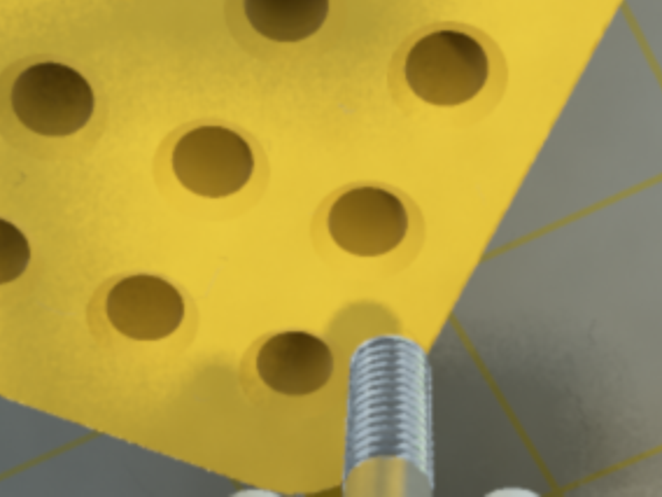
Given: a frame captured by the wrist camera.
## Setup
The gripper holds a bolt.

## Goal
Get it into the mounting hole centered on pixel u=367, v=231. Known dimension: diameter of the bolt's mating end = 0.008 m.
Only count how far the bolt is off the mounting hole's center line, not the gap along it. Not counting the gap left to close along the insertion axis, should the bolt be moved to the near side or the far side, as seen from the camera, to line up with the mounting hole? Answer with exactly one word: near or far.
near
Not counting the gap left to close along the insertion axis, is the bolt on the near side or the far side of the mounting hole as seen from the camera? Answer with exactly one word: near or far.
far
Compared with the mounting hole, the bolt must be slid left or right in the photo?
Left
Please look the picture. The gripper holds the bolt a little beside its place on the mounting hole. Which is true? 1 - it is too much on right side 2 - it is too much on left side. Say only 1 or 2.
1
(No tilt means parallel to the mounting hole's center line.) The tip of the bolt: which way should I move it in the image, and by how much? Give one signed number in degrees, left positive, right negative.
2°
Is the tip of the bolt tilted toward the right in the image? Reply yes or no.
yes
